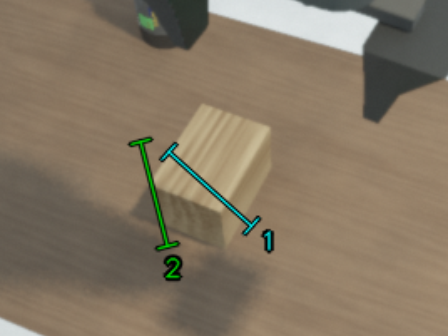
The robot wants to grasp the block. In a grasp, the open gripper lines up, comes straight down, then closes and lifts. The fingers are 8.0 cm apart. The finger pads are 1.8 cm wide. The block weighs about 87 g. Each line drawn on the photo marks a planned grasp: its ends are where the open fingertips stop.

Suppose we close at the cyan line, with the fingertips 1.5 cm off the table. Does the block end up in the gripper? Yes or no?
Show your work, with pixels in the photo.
Open fingertips: [168, 151] and [251, 225]
Way in: clear.
The fingers overlap it by 2.9 cm from their tips.
Width at the pads: 6.0 cm
Once gripped, the pads press on it about 5° from head-on.
Weight: about 87 g
Center of mass: [213, 175], 0.6 cm horizontally from the middle of where it's gripped
The pads can hold that.
Answer: Yes
